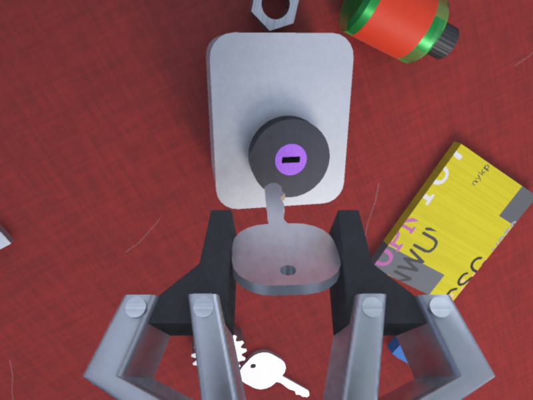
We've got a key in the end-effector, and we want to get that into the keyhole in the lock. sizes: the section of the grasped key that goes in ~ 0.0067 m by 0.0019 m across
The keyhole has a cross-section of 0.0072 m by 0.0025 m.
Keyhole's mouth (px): [291, 159]
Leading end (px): [273, 185]
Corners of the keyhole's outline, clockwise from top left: [282, 157], [300, 156], [299, 162], [281, 163]
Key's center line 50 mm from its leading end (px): [287, 274]
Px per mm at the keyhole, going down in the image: 2.5
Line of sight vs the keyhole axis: 21°
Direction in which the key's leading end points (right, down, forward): [-0.05, -0.46, 0.88]
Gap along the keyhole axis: 16 mm
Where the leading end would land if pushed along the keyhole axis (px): [265, 171]
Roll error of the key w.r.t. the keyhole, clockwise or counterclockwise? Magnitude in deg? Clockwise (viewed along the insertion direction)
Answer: Counterclockwise, 1°
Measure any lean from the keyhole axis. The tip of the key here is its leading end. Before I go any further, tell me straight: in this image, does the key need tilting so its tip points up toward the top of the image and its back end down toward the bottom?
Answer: No
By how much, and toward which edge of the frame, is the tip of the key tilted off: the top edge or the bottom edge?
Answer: 6° toward the top edge
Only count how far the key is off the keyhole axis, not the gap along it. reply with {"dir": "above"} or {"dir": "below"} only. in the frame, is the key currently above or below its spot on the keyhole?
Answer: {"dir": "below"}
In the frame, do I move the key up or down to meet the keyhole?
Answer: up
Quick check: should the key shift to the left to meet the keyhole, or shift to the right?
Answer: It should shift to the right.
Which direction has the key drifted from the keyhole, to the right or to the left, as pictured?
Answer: It has drifted to the left.
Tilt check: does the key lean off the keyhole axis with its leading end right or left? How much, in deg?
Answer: Right, 7°
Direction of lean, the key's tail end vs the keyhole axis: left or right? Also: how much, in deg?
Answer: Left, 7°
